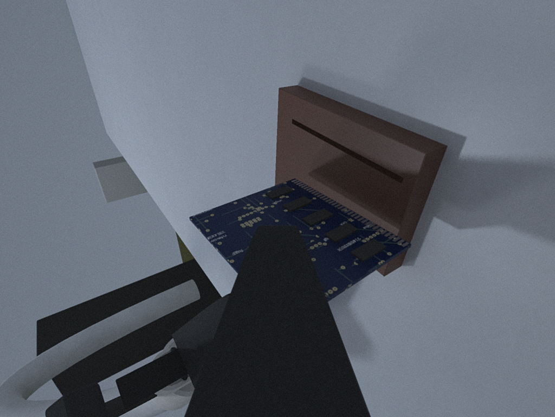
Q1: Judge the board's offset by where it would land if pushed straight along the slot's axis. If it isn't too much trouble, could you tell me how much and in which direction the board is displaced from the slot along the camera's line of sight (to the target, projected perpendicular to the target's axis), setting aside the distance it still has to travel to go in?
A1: 3.8 mm away from the camera

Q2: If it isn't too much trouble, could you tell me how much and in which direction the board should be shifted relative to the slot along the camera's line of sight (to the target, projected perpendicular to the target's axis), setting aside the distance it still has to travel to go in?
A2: 3.8 mm toward the camera

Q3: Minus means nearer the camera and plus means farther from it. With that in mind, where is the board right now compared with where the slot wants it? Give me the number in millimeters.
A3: +3.8 mm

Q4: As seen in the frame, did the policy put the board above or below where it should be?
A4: Below

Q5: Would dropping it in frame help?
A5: No

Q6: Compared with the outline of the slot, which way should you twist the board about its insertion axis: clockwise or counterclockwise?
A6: Twist it clockwise.

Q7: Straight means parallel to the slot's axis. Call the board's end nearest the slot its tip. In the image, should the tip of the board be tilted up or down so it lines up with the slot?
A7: down

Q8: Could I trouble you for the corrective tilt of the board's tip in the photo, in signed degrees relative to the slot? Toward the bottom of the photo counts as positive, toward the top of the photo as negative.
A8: +2.1°
